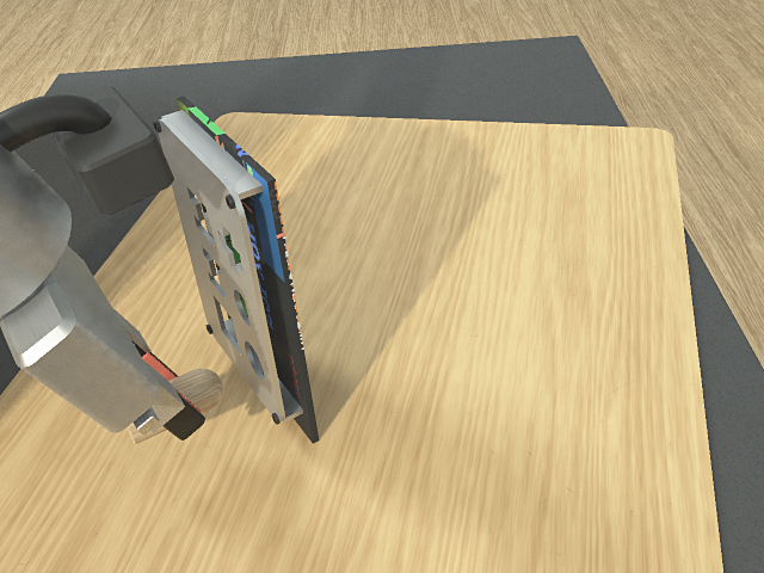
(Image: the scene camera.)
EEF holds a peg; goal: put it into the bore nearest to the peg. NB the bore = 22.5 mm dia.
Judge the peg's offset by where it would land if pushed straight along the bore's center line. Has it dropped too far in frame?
Yes
